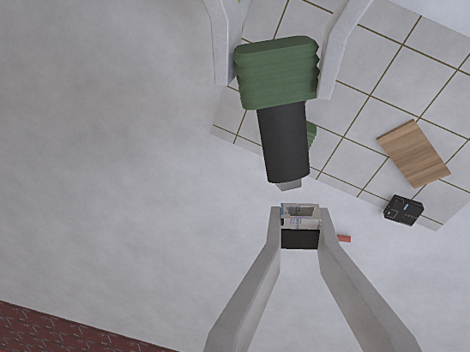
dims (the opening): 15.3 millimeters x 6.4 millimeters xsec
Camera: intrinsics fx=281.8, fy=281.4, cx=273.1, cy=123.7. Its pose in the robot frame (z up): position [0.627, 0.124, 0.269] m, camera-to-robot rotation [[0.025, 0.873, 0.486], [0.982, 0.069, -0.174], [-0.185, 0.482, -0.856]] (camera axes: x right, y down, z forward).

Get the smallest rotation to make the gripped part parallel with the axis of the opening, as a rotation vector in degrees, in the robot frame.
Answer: [0, -2, -8]
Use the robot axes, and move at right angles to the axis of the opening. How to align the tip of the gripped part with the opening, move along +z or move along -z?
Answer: +z
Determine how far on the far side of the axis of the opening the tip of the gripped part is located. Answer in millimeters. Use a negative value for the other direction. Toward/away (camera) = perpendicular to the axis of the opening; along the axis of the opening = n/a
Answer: 4.5
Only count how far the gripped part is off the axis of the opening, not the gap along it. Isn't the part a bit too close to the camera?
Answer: No
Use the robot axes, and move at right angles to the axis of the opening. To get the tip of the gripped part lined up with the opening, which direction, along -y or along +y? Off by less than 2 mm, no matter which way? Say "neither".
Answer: +y
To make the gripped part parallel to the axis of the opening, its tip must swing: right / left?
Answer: Left
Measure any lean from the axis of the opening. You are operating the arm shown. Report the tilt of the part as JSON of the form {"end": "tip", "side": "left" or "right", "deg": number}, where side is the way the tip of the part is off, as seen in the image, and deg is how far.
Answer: {"end": "tip", "side": "right", "deg": 8}
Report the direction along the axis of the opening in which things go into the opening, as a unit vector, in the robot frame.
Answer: [1.00, -0.04, 0.05]
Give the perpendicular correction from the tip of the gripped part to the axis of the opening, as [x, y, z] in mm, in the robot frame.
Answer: [0.0, 6.6, 4.1]
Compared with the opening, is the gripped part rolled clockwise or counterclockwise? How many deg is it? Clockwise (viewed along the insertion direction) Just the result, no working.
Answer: Counterclockwise, 12°
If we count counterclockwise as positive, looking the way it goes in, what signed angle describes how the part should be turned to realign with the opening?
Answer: -12°
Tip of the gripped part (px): [290, 185]
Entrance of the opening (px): [300, 210]
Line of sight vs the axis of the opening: 46°
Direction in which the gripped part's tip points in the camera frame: [0.12, 0.88, 0.45]
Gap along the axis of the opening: 12.2 mm
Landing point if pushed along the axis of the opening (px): [289, 203]
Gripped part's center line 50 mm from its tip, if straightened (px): [295, 96]
